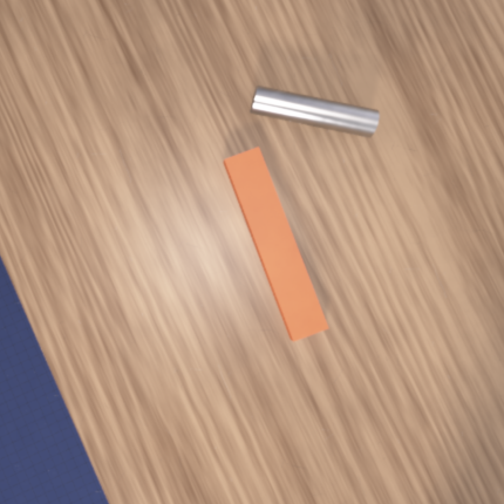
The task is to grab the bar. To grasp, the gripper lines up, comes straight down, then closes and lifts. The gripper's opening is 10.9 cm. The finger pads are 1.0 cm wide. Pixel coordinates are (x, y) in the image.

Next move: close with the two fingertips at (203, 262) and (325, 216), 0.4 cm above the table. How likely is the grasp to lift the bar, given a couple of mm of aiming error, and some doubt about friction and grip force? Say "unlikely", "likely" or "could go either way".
likely
